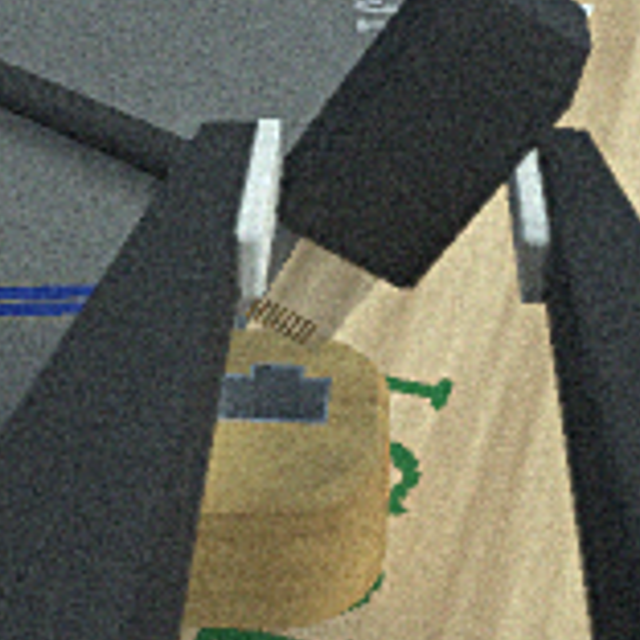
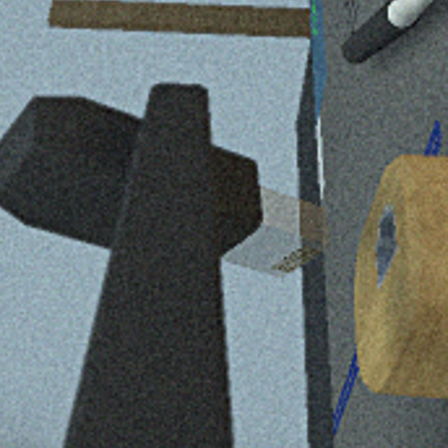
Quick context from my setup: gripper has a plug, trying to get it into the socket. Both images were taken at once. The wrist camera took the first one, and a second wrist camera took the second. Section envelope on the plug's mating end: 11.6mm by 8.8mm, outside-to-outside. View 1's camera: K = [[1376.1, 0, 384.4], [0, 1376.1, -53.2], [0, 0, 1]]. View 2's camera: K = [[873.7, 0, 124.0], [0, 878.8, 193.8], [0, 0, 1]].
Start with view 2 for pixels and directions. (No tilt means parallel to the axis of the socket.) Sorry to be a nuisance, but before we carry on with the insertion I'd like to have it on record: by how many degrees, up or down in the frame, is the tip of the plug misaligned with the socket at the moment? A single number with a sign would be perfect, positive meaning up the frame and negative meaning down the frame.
-12°

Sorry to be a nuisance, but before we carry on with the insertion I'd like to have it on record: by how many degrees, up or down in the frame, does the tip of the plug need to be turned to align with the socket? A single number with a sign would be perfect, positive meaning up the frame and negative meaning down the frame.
+12°

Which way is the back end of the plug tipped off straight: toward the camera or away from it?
The back end is tipped toward the camera.

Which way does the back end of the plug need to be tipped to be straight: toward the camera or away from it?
The back end needs to be tipped away from the camera.

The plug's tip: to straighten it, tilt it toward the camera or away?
Toward, by 31°.
